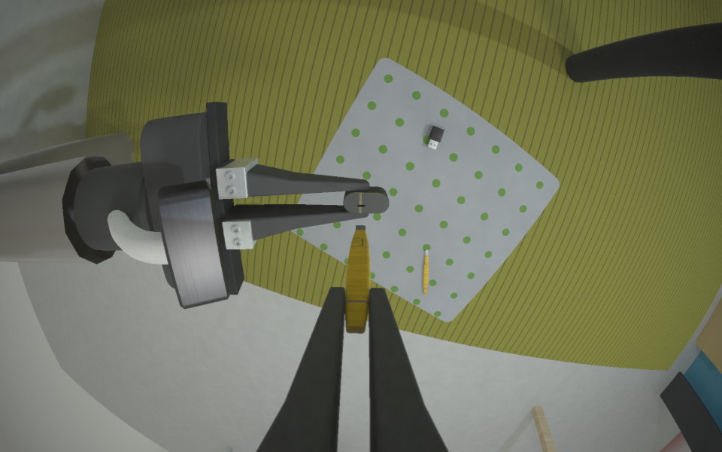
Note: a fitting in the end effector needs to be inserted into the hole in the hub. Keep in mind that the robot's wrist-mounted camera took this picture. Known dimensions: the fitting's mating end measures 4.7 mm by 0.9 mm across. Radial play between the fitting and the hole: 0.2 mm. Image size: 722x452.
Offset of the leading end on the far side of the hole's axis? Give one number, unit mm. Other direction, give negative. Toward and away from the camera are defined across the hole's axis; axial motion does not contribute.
+2.3
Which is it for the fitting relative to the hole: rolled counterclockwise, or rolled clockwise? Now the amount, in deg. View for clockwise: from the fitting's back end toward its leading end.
Can't tell exactly from this view: probably between 7° clockwise and 24° counterclockwise. A closer look or another angle would help.
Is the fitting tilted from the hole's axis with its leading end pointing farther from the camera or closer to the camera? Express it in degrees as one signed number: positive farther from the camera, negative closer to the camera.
+2
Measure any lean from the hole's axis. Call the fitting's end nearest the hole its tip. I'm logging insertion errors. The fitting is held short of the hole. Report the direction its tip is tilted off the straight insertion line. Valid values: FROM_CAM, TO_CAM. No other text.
FROM_CAM
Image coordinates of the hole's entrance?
(361, 205)
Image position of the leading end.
(360, 225)
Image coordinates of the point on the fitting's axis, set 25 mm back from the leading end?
(359, 245)
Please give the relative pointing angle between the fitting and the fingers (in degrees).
6
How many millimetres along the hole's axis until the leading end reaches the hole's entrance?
25.5 mm
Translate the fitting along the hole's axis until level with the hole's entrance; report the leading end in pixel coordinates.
(360, 209)
